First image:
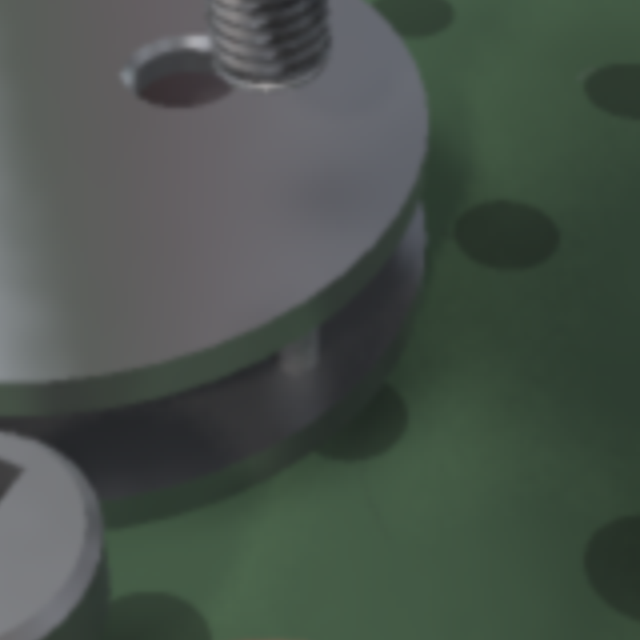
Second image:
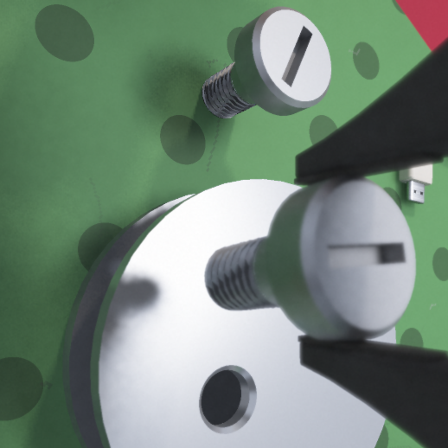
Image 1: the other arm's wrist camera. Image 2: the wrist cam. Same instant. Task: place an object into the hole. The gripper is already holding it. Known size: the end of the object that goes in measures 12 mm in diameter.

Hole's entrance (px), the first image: (184, 70)
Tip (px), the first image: (272, 56)
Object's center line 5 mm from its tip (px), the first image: (268, 15)
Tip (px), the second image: (230, 278)
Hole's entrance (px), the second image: (229, 399)
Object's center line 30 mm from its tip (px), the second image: (352, 257)
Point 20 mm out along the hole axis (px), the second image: (285, 412)
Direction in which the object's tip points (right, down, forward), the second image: [-0.67, 0.13, 0.73]
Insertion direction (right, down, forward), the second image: [-0.64, 0.06, 0.76]
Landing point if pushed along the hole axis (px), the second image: (179, 282)
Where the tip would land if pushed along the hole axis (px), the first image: (279, 211)

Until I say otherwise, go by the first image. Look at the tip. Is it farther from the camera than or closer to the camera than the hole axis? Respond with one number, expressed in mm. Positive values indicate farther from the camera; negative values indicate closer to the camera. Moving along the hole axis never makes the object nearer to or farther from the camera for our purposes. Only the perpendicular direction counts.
-26.3

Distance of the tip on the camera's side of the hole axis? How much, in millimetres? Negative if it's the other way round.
26.3

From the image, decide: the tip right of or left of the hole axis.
Right

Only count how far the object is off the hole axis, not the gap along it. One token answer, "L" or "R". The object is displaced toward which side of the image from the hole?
R

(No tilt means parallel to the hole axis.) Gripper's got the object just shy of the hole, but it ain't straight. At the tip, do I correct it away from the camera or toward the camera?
Toward

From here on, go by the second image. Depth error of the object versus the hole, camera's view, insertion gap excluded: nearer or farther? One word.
nearer

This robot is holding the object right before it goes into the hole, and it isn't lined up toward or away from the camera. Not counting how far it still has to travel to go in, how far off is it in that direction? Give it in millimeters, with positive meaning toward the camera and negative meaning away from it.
+15.6 mm
